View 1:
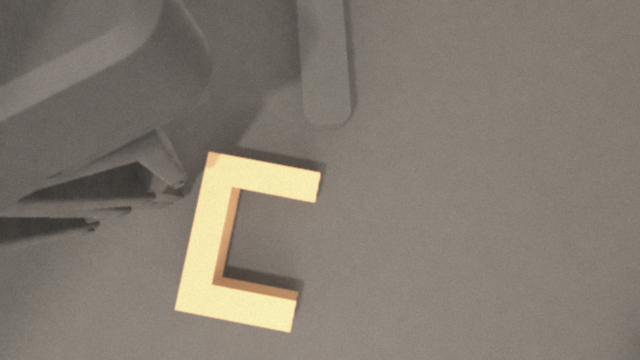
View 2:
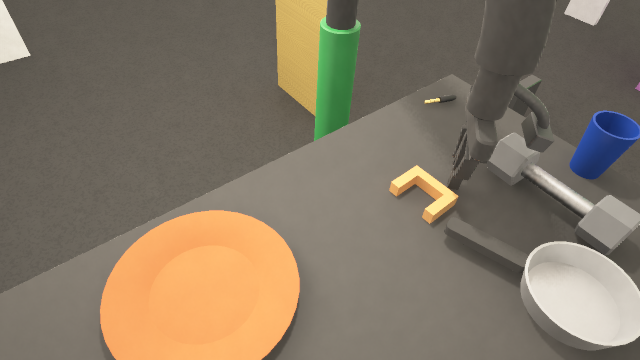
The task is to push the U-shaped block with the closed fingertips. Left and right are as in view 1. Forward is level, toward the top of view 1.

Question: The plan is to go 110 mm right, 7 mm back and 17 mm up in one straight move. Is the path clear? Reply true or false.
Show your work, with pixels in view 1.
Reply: Path of the gripper's tip: (167, 189) to (382, 202)
Height above the table: 6 mm to 22 mm
After 12 mm, a finger hits the U-shaped block at (199, 197).
Answer: false
